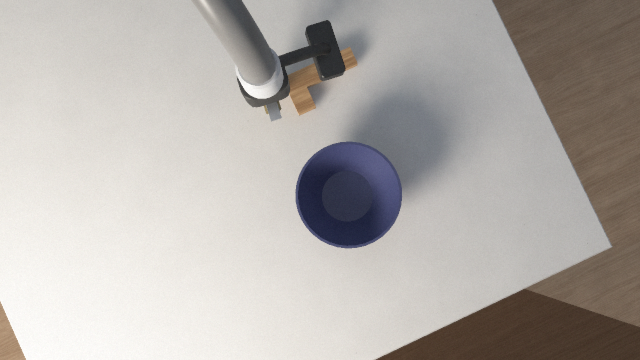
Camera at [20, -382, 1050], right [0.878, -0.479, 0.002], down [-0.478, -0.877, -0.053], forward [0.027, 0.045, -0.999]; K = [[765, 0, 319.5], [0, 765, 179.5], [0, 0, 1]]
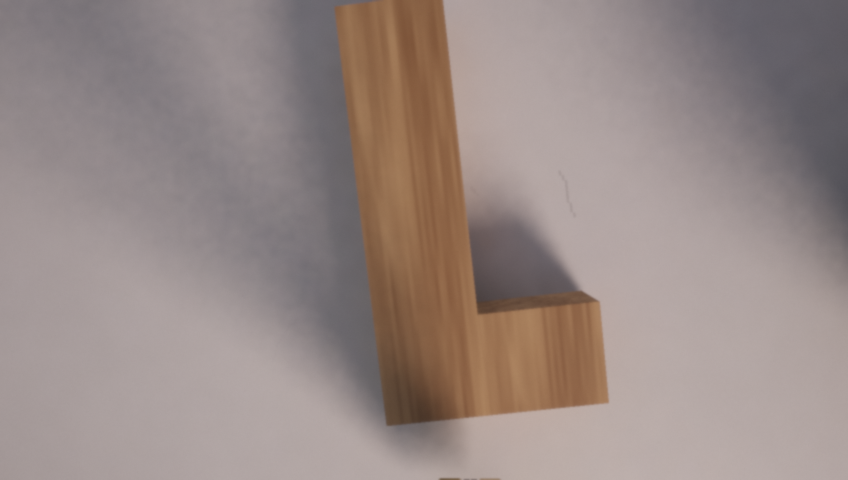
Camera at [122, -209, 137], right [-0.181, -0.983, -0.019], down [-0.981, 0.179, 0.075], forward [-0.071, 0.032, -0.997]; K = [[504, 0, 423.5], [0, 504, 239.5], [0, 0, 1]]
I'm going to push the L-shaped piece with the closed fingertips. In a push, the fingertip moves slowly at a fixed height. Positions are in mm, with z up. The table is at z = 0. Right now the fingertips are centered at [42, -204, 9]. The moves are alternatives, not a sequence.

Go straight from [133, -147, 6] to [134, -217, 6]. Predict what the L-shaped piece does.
It slides, and turns clockwise by about 35° (seen from above).

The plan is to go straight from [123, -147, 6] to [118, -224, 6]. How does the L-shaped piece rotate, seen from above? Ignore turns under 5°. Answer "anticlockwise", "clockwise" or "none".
clockwise

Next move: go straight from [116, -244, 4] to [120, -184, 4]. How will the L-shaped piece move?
It slides, and turns counterclockwise by about 25° (seen from above).

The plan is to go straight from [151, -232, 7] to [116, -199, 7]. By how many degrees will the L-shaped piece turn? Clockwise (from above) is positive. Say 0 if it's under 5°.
-33

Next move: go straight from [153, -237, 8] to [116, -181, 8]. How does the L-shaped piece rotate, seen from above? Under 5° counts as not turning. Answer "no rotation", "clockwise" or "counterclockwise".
counterclockwise

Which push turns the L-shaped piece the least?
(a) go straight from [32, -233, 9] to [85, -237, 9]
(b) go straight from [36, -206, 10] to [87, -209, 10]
(b)

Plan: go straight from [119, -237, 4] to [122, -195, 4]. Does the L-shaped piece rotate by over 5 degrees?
Yes
